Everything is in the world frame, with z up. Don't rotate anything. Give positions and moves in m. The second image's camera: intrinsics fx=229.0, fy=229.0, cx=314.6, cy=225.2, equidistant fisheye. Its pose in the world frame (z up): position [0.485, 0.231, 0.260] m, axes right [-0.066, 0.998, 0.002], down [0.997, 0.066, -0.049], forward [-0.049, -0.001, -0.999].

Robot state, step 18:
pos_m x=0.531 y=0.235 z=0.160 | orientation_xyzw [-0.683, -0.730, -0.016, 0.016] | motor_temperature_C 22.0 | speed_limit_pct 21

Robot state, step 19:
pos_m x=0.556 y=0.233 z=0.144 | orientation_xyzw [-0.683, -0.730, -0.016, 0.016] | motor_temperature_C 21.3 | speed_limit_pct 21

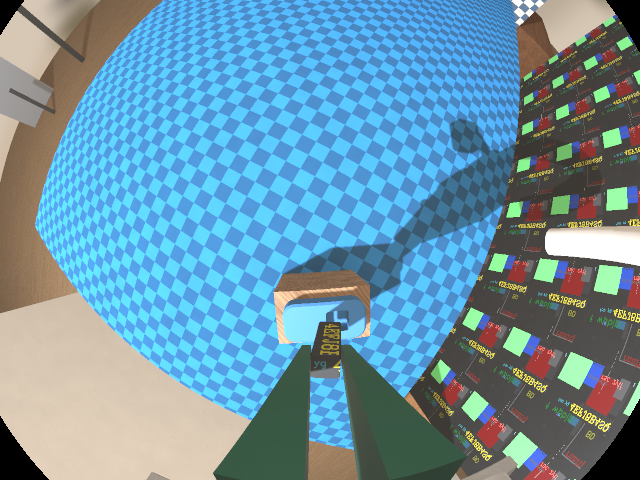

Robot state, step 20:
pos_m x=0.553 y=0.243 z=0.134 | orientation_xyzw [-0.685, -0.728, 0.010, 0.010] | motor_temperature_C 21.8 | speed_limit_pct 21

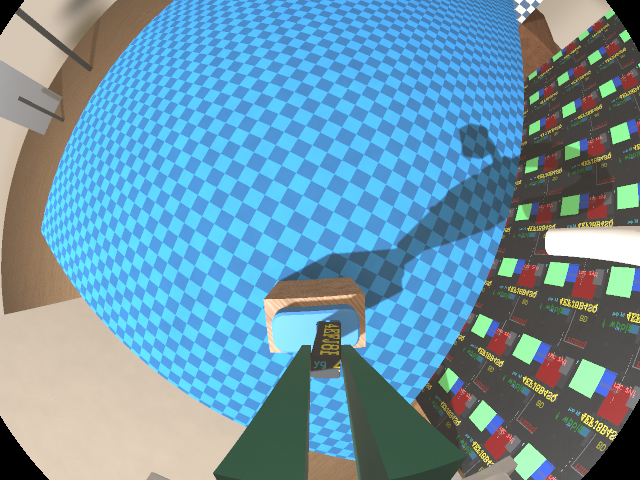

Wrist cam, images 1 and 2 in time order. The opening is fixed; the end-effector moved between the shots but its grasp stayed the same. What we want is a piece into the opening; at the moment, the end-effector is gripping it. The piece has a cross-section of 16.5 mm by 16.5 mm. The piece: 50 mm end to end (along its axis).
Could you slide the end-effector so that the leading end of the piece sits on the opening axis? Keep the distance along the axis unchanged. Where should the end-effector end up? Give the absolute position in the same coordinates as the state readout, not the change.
x=0.554 y=0.243 z=0.134
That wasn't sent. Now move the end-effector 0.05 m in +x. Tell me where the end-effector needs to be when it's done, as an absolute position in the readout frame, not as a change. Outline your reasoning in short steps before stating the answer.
Now at x=0.553 y=0.243 z=0.134
Move by x=0.050 y=0.000 z=0.000
x: 0.553 + 0.050 = 0.603
y: 0.243 + 0.000 = 0.243
z: 0.134 + 0.000 = 0.134
Answer: x=0.603 y=0.243 z=0.134
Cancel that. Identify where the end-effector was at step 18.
x=0.531 y=0.235 z=0.160
